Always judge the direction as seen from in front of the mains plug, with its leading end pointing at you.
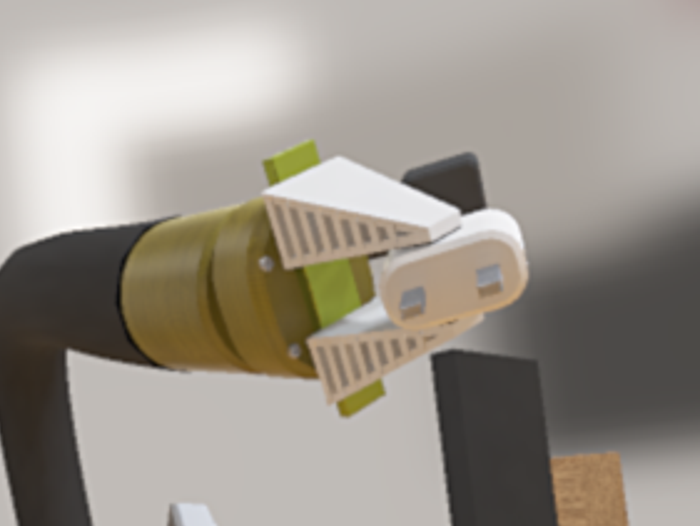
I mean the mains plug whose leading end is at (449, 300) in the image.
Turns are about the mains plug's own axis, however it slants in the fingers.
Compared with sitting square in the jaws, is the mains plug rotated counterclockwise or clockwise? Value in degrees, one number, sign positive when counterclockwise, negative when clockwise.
+1.3
